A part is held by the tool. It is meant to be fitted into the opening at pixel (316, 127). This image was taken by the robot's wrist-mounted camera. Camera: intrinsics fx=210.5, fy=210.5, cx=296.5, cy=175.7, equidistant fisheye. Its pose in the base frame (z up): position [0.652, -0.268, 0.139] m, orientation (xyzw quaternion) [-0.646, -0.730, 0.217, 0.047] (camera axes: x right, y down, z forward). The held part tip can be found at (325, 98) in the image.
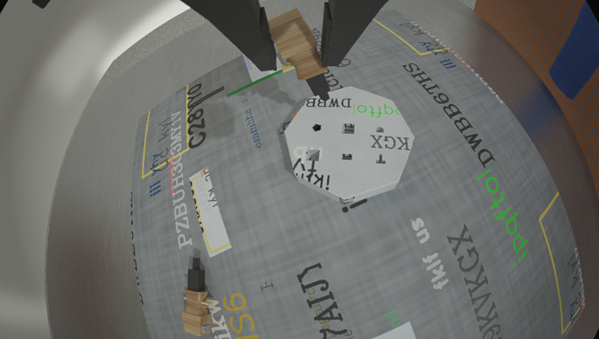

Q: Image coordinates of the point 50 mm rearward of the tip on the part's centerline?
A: (292, 34)

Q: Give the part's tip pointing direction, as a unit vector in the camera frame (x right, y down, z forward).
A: [0.40, 0.34, 0.85]

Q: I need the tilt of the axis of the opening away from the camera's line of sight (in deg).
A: 36°

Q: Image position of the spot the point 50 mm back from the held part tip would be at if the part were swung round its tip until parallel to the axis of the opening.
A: (313, 28)

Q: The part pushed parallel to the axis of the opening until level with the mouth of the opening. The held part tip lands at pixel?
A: (329, 121)

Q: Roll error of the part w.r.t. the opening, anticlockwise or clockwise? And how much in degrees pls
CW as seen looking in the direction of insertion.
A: Can't tell exactly from this view: probably between 1° clockwise and 34° anticlockwise. I'd look again from closer, or from another side.

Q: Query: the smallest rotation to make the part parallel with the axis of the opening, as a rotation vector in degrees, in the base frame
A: [-11, -2, 0]

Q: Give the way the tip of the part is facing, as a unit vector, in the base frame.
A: [-0.04, 0.19, -0.98]

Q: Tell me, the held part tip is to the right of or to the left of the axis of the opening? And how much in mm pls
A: right, 9.6 mm

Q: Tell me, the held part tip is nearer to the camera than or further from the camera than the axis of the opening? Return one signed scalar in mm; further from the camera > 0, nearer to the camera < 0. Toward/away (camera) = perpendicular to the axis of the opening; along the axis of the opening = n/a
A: 3.6

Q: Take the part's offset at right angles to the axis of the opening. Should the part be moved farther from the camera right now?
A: No

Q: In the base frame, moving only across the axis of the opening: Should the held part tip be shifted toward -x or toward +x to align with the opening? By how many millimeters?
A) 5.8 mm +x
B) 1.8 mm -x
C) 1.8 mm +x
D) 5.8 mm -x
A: A

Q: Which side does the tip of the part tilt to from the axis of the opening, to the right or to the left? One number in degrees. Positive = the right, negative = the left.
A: 11
